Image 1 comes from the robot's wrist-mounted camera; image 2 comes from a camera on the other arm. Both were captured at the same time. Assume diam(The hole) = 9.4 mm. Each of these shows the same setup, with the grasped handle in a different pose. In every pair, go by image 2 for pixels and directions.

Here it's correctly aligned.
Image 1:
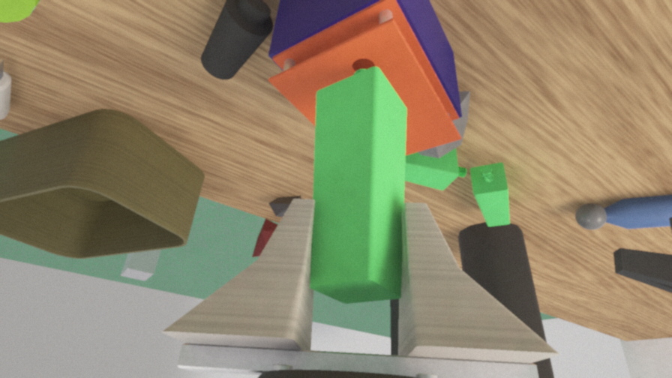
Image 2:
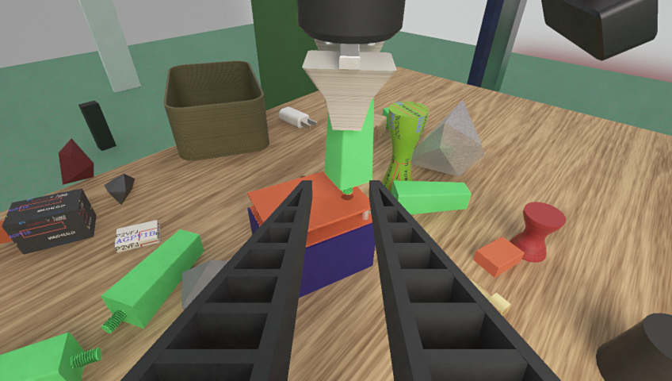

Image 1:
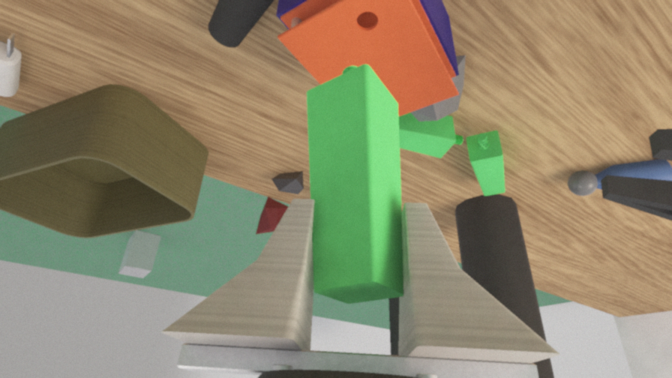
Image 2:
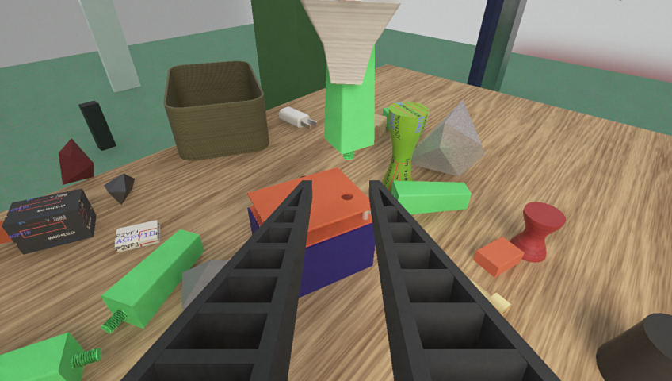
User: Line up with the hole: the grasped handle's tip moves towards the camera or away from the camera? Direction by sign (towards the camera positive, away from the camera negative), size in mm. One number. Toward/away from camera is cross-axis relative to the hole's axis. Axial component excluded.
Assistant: 6.1

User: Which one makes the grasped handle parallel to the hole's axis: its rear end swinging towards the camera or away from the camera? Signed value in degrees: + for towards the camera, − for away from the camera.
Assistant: -2

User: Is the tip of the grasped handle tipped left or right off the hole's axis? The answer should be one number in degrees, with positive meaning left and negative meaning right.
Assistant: -1
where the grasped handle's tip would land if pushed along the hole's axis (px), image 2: (347, 191)
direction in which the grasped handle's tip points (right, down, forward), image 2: [0.00, 0.78, 0.63]

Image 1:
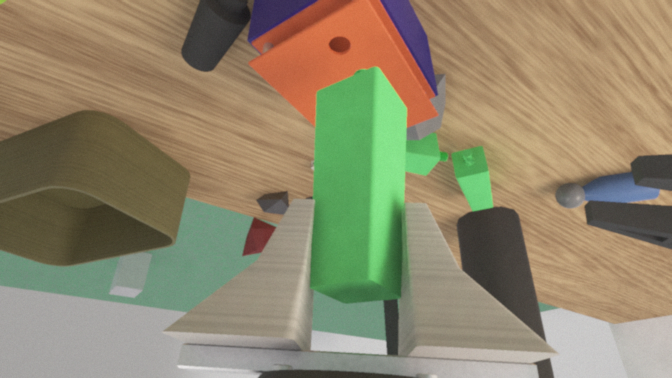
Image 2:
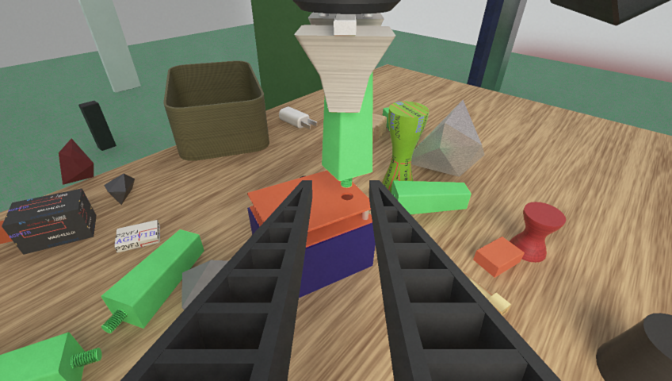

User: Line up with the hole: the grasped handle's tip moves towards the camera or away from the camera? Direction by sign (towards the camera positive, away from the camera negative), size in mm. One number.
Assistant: -9.1

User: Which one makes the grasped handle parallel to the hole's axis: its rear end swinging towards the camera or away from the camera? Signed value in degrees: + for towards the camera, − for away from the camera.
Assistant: 3

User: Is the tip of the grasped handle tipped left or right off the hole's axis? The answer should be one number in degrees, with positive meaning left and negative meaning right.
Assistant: -1
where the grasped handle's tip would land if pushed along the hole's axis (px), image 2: (345, 203)
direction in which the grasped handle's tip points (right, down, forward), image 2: [-0.01, 0.84, 0.55]

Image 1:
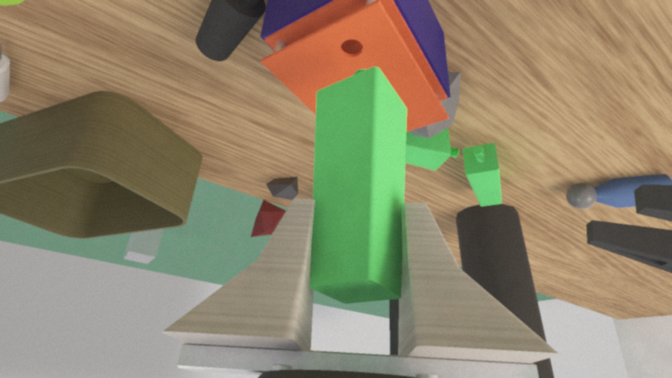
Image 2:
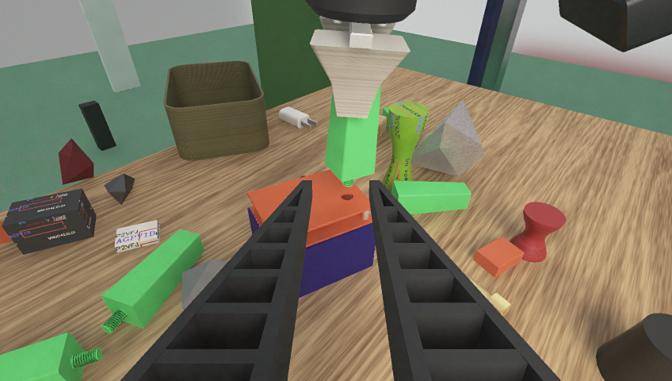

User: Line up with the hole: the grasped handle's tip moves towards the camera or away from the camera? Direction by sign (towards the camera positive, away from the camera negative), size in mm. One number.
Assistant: -5.0

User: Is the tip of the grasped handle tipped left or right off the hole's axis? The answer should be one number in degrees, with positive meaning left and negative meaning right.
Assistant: 2
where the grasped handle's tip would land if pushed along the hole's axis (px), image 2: (347, 200)
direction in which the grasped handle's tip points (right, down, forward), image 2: [-0.06, 0.80, 0.60]
